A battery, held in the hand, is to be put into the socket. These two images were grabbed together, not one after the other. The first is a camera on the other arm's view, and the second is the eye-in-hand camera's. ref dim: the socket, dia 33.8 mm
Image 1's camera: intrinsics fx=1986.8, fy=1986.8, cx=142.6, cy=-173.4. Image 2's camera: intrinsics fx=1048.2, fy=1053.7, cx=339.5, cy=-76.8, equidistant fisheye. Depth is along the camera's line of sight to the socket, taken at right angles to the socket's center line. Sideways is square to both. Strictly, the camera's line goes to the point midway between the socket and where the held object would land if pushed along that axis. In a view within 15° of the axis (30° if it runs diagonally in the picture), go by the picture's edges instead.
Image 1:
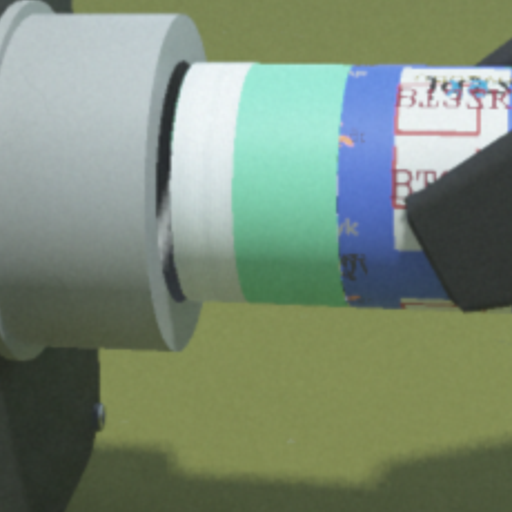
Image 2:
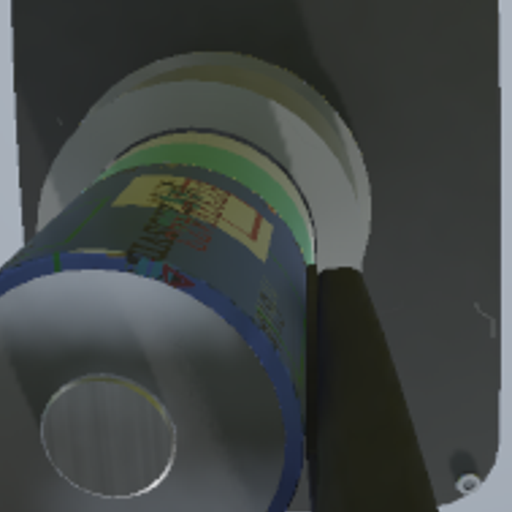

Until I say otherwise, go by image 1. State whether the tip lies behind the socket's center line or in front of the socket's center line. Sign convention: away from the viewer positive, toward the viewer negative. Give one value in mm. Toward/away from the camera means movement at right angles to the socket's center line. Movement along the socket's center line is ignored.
-0.1
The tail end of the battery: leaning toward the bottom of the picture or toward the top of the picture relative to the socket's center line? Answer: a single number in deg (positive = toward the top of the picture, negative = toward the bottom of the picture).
0
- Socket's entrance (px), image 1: [182, 180]
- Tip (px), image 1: [193, 181]
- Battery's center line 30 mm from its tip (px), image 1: [406, 186]
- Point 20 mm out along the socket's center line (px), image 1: [323, 183]
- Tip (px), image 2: [196, 247]
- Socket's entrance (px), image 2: [197, 244]
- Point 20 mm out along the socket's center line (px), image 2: [177, 287]
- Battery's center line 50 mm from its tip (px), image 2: [132, 385]
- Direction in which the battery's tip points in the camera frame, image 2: [-0.01, 0.04, 1.00]
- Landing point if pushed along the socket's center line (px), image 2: [197, 244]
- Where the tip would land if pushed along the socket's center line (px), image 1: [182, 180]
